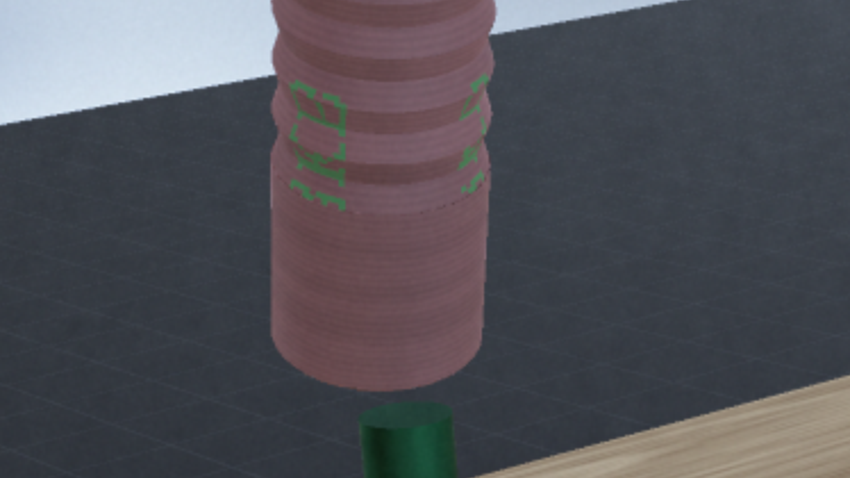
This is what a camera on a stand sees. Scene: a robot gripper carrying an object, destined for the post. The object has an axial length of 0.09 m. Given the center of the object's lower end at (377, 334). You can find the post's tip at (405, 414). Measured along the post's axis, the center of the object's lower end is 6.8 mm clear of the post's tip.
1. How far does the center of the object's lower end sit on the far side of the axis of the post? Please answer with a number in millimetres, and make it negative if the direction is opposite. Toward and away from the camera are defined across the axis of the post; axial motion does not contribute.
-2
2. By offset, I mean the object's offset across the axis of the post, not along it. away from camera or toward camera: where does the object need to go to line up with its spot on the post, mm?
away from camera, 2 mm
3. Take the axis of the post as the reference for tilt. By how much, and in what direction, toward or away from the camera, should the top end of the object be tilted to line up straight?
19° away from the camera
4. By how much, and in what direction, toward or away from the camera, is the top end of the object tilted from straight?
19° toward the camera
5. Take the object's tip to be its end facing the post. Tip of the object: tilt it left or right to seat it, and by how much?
Right by 6°
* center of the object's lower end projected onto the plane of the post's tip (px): (385, 424)
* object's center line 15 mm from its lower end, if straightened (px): (357, 128)
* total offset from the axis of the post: 3 mm
